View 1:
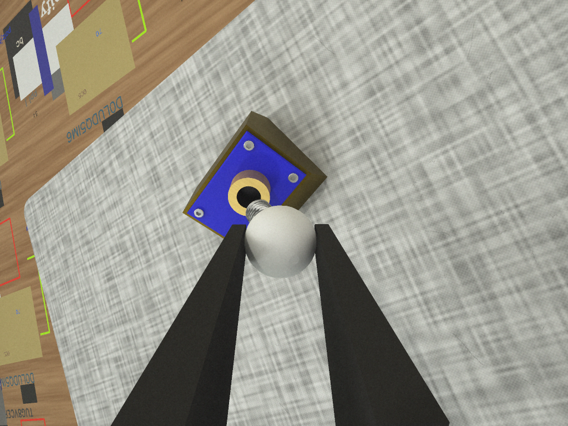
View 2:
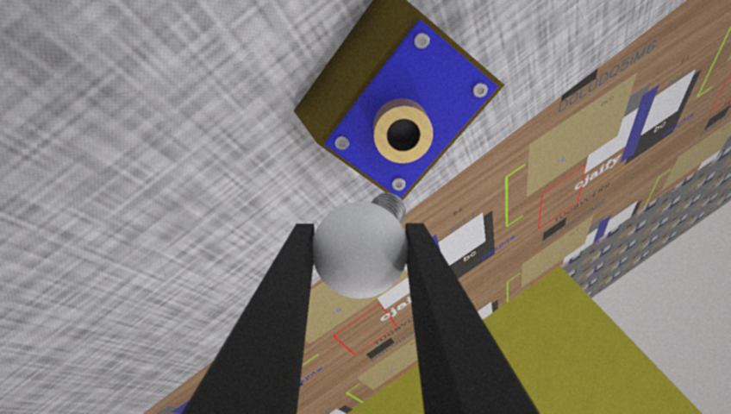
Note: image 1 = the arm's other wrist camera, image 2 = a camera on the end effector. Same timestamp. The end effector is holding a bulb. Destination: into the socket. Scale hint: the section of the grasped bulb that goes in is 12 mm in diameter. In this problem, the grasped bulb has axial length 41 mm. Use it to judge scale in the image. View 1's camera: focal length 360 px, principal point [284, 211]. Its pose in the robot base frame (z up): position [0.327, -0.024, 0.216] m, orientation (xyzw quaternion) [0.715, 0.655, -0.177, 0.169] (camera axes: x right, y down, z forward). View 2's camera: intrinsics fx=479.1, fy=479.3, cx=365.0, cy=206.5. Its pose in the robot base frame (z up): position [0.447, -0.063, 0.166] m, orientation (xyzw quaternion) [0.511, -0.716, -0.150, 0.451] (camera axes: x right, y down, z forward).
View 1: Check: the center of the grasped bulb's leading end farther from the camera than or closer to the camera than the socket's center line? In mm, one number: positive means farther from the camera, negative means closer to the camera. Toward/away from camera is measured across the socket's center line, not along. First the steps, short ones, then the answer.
View 1: leading end at [258, 211], socket at [248, 197]
View 2: leading end at [389, 208], socket at [403, 135]
Let g be the gap along the axis, d the offset away from view 1's camera, and s the offset to the right in view 1
s ≈ 5.6 mm
In view 1 it looks 5.1 mm out along the axis: 0.41 g + 0.91 d - 0.03 s = 5.1
In view 2 it looks 21.3 mm out along the axis: 0.31 g - 0.84 d - 0.44 s = 21.3
Solving: g = 41.6 mm, d = -12.9 mm
=> -12.9
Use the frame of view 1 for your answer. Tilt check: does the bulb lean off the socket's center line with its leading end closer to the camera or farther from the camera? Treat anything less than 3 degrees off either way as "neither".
farther
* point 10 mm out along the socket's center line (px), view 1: [247, 205]
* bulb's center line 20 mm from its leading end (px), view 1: [273, 232]
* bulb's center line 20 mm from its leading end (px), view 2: [368, 237]
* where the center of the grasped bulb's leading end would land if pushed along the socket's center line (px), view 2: [383, 163]
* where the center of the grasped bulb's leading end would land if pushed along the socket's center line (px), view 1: [262, 177]
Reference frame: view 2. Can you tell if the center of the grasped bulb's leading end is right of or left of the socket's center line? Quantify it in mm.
10.1 mm left
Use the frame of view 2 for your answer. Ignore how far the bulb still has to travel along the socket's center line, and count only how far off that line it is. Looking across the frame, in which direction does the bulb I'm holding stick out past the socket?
To the left.
